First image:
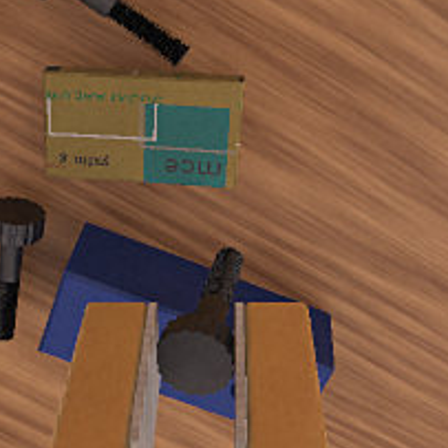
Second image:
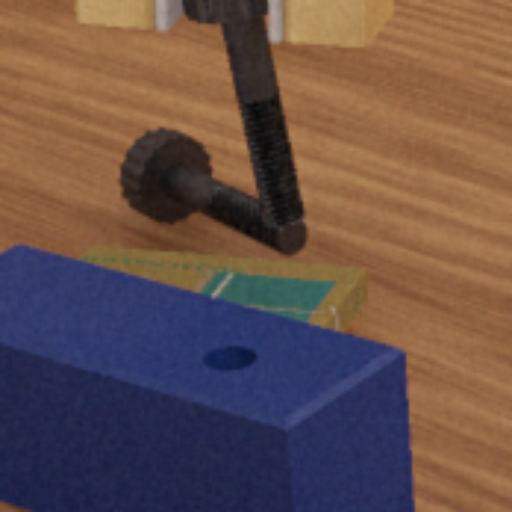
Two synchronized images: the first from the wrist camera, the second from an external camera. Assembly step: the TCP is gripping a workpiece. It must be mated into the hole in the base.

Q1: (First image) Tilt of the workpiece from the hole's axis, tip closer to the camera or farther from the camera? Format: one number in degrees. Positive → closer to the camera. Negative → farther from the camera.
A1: 1.9

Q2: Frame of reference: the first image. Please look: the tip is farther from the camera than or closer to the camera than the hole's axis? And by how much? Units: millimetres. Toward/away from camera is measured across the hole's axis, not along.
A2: 36.2 mm closer

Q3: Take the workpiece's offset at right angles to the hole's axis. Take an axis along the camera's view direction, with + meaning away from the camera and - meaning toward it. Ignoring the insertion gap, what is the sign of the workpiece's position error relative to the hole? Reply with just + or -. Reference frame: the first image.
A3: -

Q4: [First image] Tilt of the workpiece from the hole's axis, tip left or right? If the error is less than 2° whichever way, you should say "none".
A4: Right
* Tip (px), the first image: [229, 258]
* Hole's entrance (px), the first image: [244, 391]
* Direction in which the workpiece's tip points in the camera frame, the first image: [0.17, -0.56, 0.81]
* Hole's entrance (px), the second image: [230, 358]
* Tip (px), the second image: [284, 220]
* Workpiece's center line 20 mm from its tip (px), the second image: [255, 82]
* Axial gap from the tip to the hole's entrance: 2.4 mm
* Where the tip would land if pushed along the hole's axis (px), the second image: [285, 236]
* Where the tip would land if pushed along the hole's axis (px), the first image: [230, 253]
